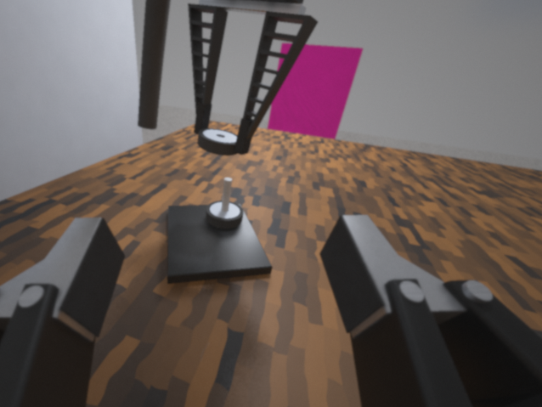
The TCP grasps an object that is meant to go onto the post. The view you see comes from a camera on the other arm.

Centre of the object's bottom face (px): (218, 147)
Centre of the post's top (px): (228, 179)
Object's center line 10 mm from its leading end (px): (220, 136)
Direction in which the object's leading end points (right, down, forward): [-0.19, 0.84, 0.51]
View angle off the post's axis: 66°
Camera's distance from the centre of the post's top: 23.5 cm
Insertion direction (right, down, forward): [-0.09, 0.88, 0.47]
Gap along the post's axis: 3.26 cm
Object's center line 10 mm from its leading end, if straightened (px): (219, 136)
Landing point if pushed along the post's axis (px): (216, 179)
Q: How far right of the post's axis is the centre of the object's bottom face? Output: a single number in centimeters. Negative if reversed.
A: -1.19
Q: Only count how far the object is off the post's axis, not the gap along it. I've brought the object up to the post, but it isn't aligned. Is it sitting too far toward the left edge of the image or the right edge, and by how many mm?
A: The left edge, 11.9 mm
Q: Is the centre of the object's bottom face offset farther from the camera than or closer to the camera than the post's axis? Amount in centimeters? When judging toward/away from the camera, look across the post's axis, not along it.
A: Unclear from this view: probably between 0.90 cm closer and 0.20 cm farther. A closer look or another angle would help.
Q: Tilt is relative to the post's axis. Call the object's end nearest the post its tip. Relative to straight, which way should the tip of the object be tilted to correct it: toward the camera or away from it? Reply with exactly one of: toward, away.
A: toward
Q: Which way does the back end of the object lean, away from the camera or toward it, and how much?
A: Toward the camera, 3 degrees.
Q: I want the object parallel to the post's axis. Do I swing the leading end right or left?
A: Right
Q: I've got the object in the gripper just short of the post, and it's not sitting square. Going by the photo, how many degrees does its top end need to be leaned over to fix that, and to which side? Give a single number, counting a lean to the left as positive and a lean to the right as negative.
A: 6°
